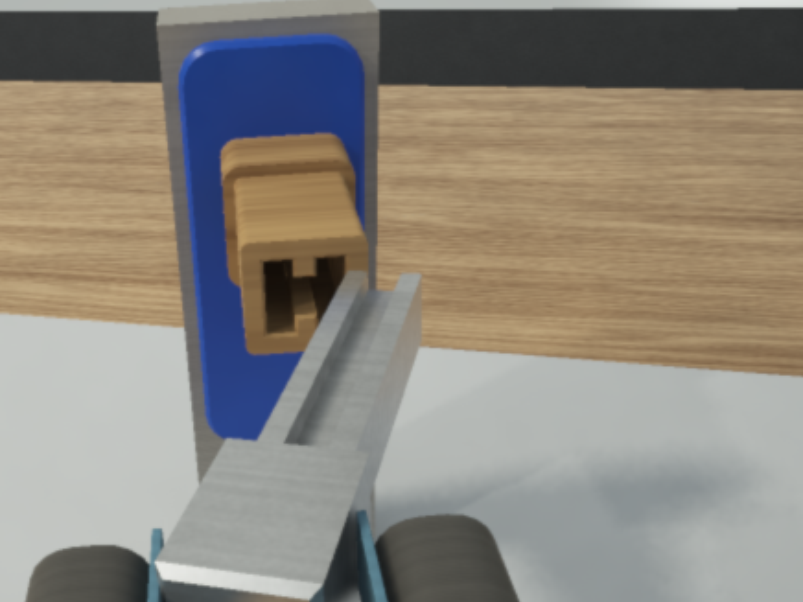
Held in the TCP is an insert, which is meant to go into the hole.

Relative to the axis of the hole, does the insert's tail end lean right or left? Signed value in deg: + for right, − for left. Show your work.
Tip at (385, 304)
50 mm back along its center line: (305, 493)
If it were straight, that would be at (460, 512)
The difference has a component of 144.3 px left
At about 9.33 px/mm, that's 144.3 / 9.33 = 15.5 mm
Its tail end leans asin(15.5 / 50) = 18° that way, so its tip points right
Answer: -18
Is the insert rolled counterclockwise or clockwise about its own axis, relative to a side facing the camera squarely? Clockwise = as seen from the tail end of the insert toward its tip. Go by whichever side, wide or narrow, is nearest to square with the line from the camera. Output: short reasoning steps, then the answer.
Across its tip, its midline runs from (352, 302) to (418, 306)
Square to the camera, that would run from (354, 291) to (416, 317)
So it's rolled about 21° counterclockwise
Answer: counterclockwise
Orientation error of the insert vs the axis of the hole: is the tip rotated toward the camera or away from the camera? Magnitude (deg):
away, 7°
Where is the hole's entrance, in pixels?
(305, 297)
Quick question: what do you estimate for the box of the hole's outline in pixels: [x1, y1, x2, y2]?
[263, 257, 346, 334]
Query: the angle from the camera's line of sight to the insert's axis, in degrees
26°
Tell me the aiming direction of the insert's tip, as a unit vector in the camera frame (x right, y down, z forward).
[0.29, -0.45, 0.85]
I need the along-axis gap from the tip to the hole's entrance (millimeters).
4.0 mm
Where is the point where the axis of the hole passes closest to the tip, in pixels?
(308, 308)
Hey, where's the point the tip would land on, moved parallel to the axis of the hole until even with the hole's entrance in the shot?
(381, 292)
